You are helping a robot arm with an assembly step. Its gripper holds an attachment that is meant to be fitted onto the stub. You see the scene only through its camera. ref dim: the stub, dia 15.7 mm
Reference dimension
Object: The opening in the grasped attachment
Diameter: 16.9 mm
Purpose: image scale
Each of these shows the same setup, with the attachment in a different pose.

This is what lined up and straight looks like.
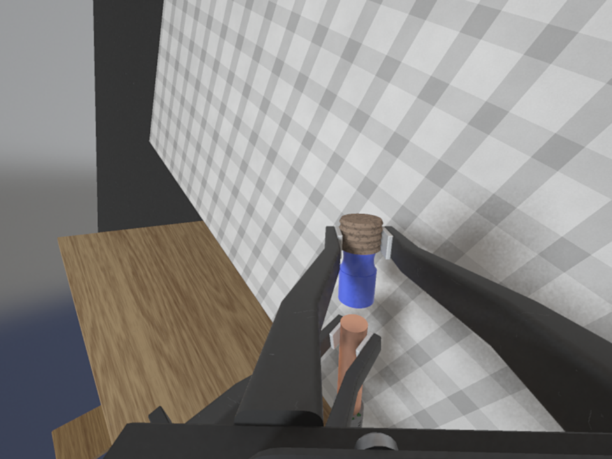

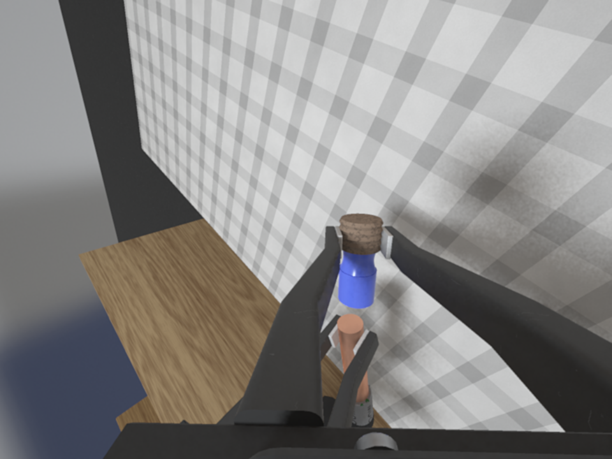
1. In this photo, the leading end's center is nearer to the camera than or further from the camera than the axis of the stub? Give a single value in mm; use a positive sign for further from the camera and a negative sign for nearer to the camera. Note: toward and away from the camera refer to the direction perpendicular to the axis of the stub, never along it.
-2.9

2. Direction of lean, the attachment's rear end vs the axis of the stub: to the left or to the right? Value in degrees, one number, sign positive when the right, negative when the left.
8
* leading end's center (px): (355, 297)
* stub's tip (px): (350, 323)
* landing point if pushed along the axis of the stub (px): (358, 326)

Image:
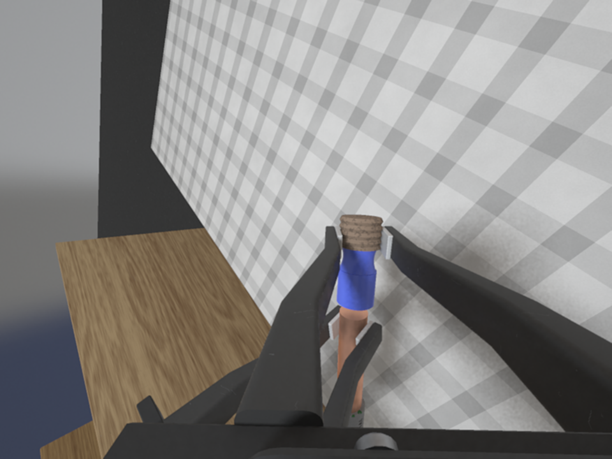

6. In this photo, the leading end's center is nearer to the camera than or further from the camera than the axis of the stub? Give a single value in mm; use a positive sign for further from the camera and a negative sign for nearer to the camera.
-3.3

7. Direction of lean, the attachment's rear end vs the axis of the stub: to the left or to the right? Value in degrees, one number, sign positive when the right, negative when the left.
1
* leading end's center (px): (354, 301)
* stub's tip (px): (353, 311)
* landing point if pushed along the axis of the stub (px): (354, 315)

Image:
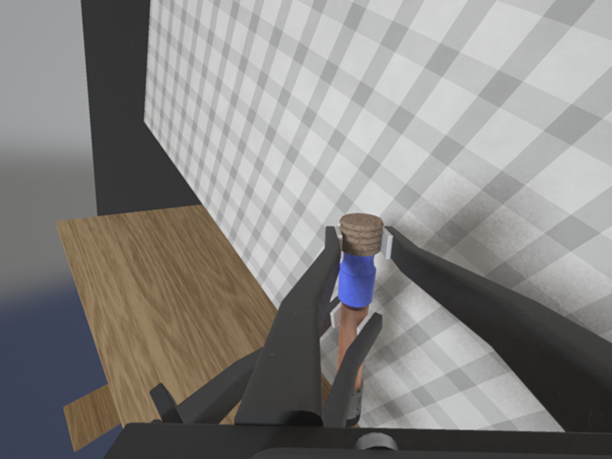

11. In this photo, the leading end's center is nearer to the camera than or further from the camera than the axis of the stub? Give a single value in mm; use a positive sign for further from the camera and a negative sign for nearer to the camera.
0.2

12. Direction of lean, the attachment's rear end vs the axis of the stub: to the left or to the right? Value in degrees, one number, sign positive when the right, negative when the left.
0
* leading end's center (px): (355, 295)
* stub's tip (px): (355, 301)
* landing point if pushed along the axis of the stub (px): (354, 301)

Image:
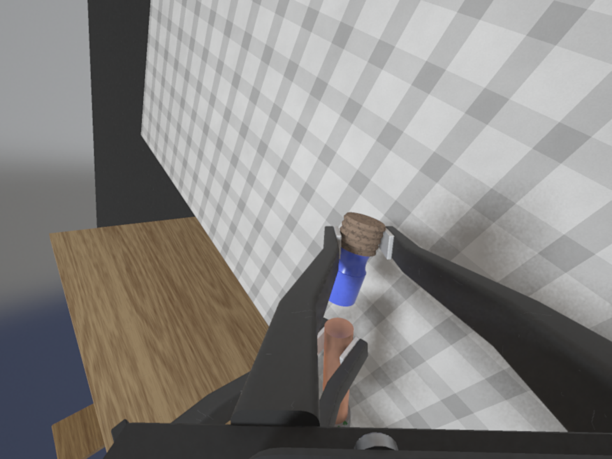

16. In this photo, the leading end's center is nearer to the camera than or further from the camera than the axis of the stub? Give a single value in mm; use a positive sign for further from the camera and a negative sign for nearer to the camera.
10.3

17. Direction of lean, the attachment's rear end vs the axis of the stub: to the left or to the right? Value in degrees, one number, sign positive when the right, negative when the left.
15
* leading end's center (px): (338, 295)
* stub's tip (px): (338, 327)
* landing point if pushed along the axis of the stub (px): (337, 314)

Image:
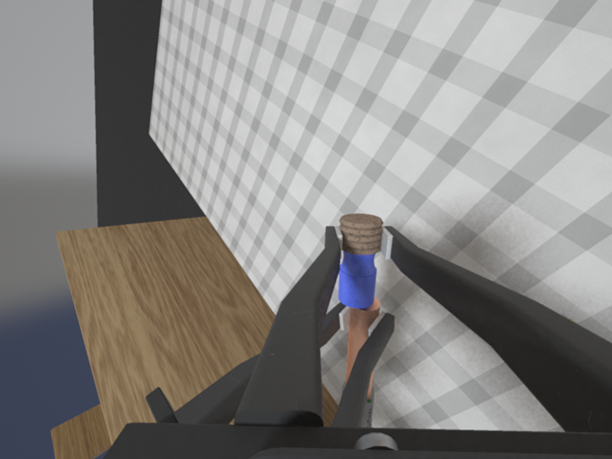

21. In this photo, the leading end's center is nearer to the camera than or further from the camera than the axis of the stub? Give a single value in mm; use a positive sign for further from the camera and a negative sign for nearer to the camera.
2.3

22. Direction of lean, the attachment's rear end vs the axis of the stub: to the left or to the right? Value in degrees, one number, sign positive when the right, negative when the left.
0
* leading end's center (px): (355, 297)
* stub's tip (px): (365, 301)
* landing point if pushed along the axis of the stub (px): (355, 298)

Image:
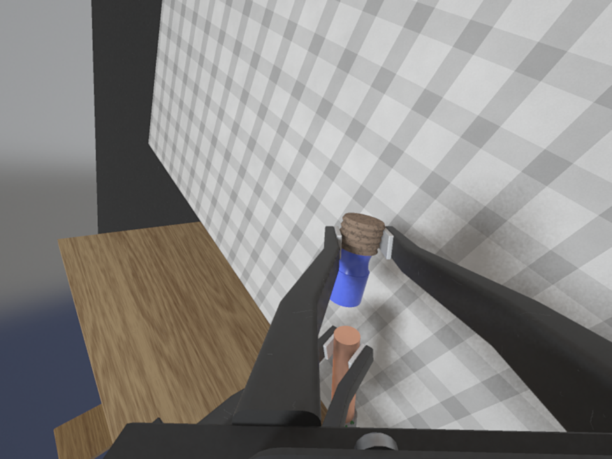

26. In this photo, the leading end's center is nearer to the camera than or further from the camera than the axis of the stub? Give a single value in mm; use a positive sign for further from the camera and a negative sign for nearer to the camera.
-0.7

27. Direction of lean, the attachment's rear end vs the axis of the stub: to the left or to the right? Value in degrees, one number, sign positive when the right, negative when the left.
10
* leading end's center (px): (343, 296)
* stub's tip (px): (347, 334)
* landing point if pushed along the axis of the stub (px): (341, 335)

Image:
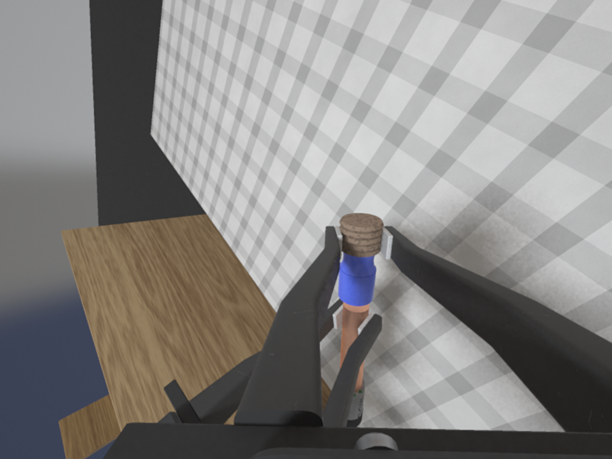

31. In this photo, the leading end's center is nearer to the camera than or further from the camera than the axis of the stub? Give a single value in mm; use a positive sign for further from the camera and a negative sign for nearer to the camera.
-6.0

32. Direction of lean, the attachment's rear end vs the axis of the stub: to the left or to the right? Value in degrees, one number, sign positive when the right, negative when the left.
0
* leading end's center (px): (355, 294)
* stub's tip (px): (356, 304)
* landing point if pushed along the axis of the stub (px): (354, 310)
